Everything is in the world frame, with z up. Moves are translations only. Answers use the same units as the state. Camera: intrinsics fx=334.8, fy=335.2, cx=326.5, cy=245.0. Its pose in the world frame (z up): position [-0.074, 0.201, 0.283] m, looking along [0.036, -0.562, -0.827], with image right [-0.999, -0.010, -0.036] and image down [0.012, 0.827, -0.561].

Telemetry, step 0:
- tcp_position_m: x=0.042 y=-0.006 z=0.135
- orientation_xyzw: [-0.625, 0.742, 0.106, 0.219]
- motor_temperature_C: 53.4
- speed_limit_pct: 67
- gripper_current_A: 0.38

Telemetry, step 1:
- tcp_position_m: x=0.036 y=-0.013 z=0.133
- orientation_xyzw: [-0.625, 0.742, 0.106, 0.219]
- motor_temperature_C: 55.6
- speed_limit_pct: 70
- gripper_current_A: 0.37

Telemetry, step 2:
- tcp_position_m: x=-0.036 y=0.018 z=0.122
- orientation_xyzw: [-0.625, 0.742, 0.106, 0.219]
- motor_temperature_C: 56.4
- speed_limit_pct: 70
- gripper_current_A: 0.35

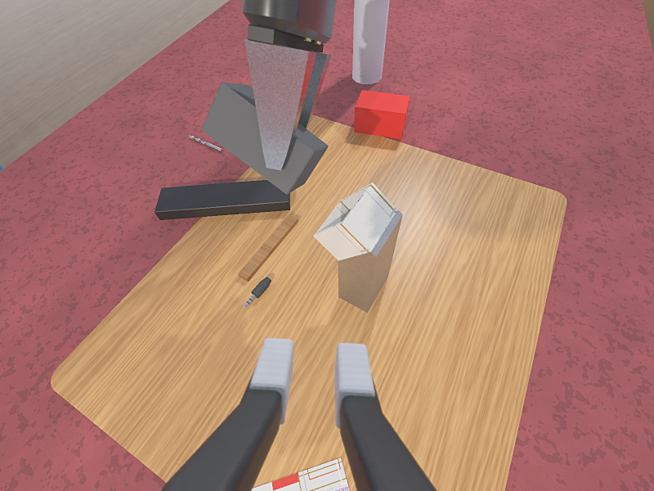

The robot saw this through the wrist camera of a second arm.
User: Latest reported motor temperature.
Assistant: 56.4 C
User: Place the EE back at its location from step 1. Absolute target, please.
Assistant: x=0.036 y=-0.013 z=0.133
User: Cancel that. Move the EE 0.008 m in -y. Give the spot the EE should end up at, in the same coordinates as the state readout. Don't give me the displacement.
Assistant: x=-0.036 y=0.010 z=0.122
